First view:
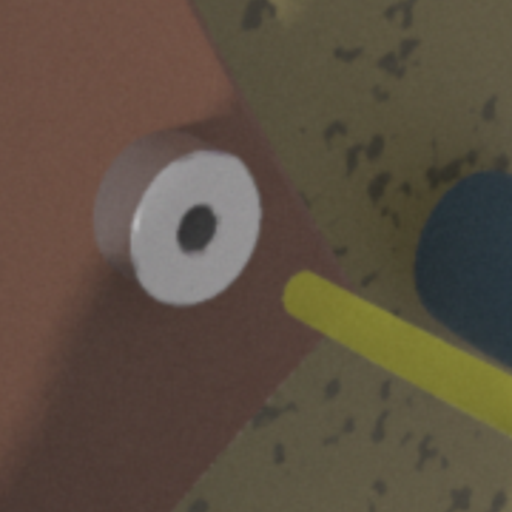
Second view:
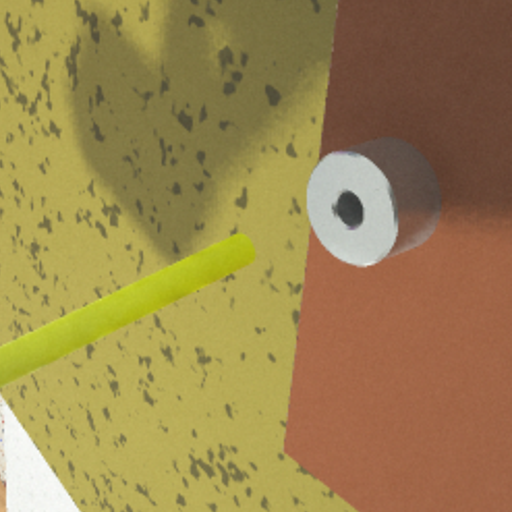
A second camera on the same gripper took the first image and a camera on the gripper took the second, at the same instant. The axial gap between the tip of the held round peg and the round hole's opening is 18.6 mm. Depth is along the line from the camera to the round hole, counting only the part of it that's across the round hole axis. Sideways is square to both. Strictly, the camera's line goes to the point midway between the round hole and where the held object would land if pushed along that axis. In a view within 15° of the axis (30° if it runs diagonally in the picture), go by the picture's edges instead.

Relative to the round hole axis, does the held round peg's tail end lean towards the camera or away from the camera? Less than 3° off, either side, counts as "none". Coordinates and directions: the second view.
none

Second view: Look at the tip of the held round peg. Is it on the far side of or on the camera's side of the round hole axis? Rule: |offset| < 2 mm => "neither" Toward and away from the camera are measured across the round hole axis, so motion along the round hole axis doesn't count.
neither
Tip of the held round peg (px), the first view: (302, 294)
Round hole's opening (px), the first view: (199, 230)
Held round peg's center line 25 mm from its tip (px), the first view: (467, 383)
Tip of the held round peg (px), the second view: (244, 248)
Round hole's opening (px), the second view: (347, 210)
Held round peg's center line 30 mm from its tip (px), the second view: (46, 344)
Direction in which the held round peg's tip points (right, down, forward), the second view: [0.84, -0.39, 0.36]
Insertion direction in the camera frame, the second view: [0.86, -0.30, 0.40]
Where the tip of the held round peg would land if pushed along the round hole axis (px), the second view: (349, 210)
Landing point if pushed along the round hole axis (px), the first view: (197, 232)
